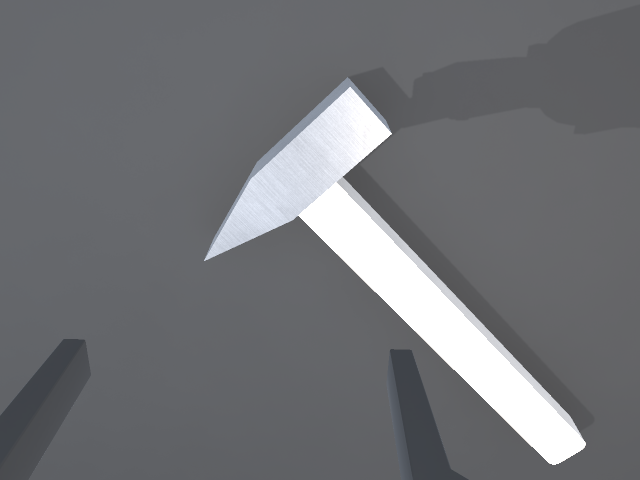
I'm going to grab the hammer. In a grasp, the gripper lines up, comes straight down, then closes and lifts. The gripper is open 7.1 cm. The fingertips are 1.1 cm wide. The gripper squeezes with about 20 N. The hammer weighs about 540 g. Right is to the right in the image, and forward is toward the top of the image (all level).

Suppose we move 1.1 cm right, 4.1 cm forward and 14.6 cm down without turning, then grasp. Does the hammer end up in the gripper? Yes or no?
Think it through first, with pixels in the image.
Open fingertips: [223, 83] and [384, 88]
Their height above the table: 1.2 cm
Way in: clear.
The fingers overlap it by 1.5 cm from their tips.
They only catch its edge, so the first finger pushes it aside.
Answer: No

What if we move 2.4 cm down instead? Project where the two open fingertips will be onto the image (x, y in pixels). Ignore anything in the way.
[121, 305] and [379, 313]

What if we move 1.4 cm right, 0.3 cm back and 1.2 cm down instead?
[161, 338] and [436, 347]

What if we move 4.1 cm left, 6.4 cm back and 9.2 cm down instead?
[99, 351] and [264, 356]

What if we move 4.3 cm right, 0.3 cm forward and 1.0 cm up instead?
[265, 376] and [589, 386]
